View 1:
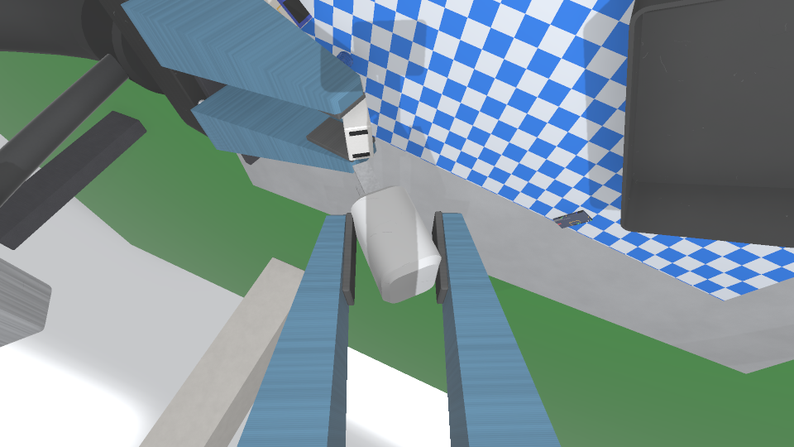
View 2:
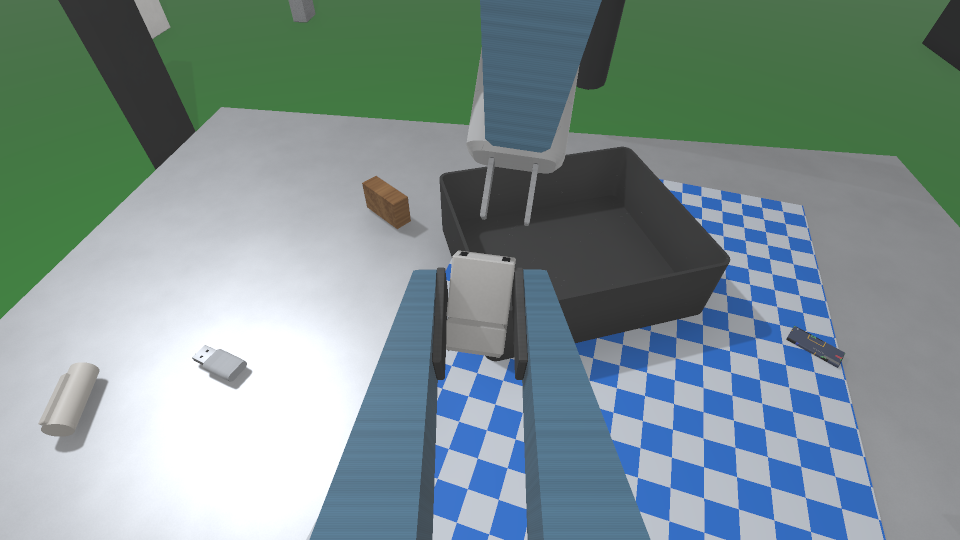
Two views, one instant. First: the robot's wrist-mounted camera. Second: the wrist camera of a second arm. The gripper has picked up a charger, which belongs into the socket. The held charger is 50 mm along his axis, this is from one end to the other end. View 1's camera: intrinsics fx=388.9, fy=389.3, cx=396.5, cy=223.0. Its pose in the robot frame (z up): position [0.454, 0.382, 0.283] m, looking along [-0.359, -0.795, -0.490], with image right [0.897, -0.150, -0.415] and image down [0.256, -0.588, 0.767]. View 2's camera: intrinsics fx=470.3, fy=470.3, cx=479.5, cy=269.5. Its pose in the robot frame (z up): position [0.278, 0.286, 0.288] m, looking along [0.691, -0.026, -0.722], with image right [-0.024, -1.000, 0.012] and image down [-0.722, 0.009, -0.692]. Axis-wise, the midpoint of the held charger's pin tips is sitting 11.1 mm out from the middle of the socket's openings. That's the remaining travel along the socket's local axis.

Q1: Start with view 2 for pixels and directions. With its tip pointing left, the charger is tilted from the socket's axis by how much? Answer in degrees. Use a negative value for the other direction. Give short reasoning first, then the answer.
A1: Tip at (504, 221)
20 mm back along its center line: (515, 153)
If it were straight, that would be at (513, 150)
The difference has a component of 2.6 px right
At about 3.51 px/mm, that's 2.6 / 3.51 = 0.7 mm
Its tail end leans asin(0.7 / 20) = 2° that way, so its tip points left
Answer: 2

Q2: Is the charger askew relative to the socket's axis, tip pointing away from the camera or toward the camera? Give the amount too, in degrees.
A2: 13 degrees toward

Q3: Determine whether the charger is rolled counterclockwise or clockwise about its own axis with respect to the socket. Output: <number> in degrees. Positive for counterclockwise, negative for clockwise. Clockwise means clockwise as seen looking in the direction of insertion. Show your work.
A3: Across its tip, its midline runs from (480, 218) to (528, 225)
Matched to the socket, that would run from (480, 218) to (528, 225)
So it's rolled about 0°
Answer: 0

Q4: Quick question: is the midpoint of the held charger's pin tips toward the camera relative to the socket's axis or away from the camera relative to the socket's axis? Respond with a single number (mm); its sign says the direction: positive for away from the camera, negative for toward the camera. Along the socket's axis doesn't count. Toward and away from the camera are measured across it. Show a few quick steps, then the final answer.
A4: View 2: tip at (504, 221), socket at (485, 256)
View 1: tip at (361, 173), socket at (359, 144)
Let g be the gap along the axis, d the offset away from view 2's camera, and s the offset to the right in view 2
s ≈ 4.4 mm
In view 2 it looks 10.7 mm out along the axis: 0.98 g + 0.18 d = 10.7
In view 1 it looks -1.4 mm across the axis (right is positive): 1.0 d + 0.02 s = -1.4
Solving: g = 11.2 mm, d = -1.5 mm
Answer: -1.5
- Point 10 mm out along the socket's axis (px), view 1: (363, 163)
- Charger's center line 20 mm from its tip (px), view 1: (380, 214)
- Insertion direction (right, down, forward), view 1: [-0.18, -0.84, 0.51]
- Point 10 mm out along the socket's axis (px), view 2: (489, 223)
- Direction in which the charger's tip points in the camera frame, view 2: [-0.16, 0.99, -0.01]
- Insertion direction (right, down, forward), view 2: [-0.11, 0.97, 0.20]
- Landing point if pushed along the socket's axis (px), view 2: (499, 259)
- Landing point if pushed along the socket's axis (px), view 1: (357, 152)
